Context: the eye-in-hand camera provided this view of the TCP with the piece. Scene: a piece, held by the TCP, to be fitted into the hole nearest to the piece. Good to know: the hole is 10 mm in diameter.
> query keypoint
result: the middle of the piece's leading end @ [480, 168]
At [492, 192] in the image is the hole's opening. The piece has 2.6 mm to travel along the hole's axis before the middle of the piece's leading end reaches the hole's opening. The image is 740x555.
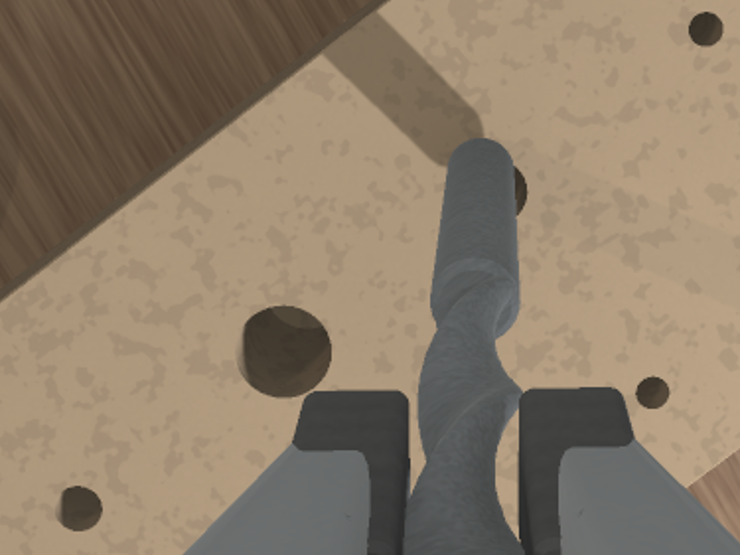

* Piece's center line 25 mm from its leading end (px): [478, 231]
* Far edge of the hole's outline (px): [494, 225]
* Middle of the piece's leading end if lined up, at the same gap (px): [493, 197]
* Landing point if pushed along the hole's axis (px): [480, 163]

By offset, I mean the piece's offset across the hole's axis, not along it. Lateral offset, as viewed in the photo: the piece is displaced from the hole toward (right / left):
Left

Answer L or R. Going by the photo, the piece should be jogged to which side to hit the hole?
R

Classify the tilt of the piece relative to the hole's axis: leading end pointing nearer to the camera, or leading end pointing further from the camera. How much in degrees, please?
2° nearer

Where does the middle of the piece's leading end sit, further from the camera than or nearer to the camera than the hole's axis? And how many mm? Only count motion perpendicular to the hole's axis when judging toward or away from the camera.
4.3 mm nearer

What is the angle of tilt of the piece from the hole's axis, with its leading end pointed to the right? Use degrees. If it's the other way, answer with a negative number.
2

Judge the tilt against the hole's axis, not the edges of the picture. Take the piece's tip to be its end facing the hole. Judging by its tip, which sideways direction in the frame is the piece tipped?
Right
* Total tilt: 3°
